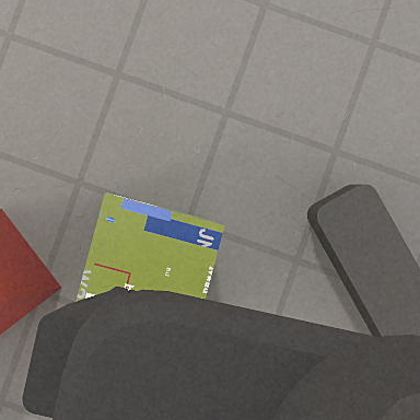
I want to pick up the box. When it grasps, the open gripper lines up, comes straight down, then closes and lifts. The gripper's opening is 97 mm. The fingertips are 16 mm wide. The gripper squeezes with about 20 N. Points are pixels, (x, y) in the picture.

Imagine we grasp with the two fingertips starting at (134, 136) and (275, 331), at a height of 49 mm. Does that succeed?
No
